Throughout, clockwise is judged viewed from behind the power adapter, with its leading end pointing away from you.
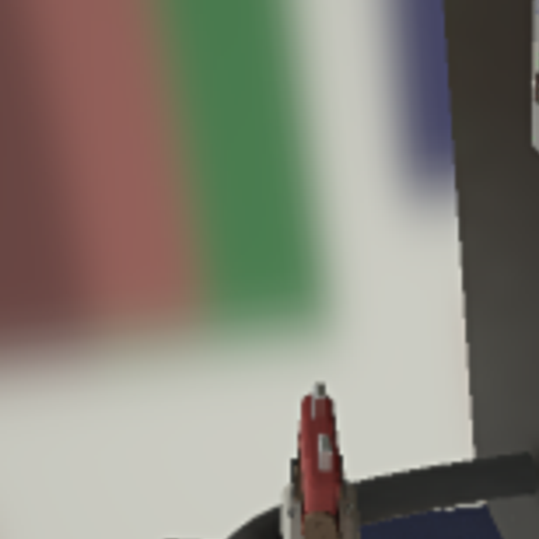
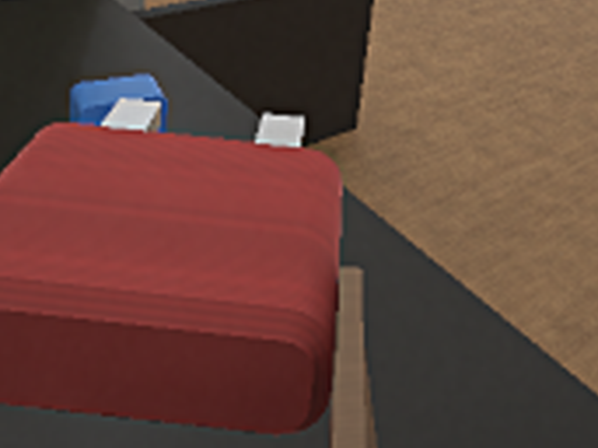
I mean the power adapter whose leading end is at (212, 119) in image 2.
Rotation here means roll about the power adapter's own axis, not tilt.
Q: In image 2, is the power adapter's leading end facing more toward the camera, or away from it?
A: Away
